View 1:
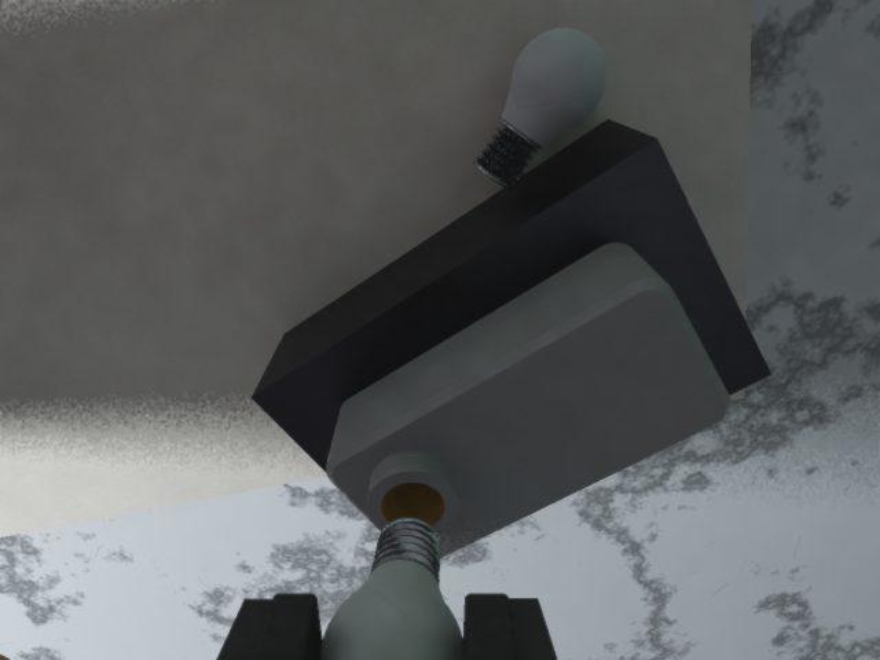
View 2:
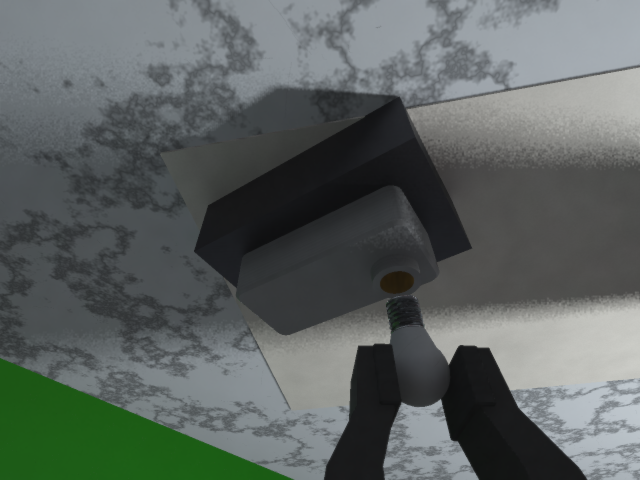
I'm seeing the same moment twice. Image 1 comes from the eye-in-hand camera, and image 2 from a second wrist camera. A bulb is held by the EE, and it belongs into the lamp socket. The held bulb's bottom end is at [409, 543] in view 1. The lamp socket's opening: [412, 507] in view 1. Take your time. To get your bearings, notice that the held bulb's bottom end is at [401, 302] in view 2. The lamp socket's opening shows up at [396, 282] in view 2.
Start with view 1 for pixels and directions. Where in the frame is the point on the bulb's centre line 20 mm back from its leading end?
[396, 629]

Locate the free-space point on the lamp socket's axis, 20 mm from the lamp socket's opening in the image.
[409, 595]

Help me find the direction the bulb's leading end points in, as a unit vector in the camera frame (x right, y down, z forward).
[0.06, -0.27, 0.96]

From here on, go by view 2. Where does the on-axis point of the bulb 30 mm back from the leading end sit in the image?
[419, 388]

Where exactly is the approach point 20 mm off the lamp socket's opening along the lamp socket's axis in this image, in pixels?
[406, 327]

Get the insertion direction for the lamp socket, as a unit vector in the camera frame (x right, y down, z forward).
[-0.01, -0.67, 0.74]

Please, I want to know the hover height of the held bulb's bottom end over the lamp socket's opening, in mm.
9 mm

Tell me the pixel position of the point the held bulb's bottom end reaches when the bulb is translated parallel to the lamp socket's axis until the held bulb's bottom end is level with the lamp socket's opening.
[397, 282]

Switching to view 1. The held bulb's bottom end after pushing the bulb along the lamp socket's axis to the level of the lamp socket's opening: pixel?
[411, 507]

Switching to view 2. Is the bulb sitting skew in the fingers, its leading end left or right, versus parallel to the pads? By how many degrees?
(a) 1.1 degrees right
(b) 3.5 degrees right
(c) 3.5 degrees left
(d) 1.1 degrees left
c

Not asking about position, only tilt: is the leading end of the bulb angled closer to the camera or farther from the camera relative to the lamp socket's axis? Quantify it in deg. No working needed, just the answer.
Closer, 11.2 degrees

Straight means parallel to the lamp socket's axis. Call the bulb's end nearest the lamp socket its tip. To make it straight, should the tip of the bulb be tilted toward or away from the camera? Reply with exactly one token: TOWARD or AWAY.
AWAY

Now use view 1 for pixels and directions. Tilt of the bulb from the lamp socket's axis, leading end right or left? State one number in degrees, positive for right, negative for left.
3.9
